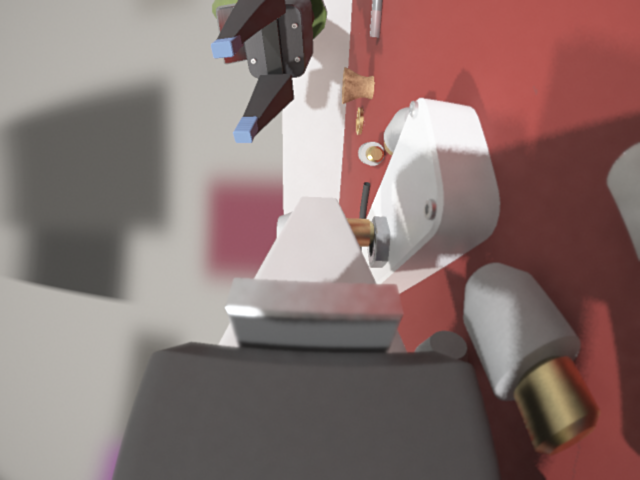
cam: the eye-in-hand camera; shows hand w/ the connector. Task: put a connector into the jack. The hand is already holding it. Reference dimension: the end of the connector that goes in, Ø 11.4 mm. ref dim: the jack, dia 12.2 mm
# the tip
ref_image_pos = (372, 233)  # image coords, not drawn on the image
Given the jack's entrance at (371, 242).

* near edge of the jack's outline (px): (374, 242)
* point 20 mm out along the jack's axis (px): (323, 240)
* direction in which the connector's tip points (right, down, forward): [1.00, 0.03, -0.03]
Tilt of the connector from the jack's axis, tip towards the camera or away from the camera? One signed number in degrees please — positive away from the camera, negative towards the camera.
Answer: -2
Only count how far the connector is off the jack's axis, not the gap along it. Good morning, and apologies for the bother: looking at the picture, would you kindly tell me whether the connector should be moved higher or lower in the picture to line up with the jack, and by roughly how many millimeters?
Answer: Lower, by 3.8 mm
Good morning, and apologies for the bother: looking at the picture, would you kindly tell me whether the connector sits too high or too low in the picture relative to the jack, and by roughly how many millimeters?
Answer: Too high, by 3.8 mm
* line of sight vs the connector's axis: 82°
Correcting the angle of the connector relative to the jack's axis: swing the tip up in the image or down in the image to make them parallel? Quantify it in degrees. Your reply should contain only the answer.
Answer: 0°
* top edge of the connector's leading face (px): (372, 223)
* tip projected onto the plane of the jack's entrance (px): (373, 233)
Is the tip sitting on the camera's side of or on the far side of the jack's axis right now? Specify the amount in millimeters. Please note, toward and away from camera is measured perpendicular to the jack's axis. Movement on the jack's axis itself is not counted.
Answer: Can't tell exactly from this view: probably between 10.0 mm to the camera's side and 1.0 mm to the far side. I'd look again from closer, or from another side.
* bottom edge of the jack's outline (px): (370, 256)
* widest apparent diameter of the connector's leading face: 19 px
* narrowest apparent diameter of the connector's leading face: 3 px
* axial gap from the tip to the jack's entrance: 0.3 mm
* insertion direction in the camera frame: [1.00, 0.04, 0.01]
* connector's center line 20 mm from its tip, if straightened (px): (323, 231)
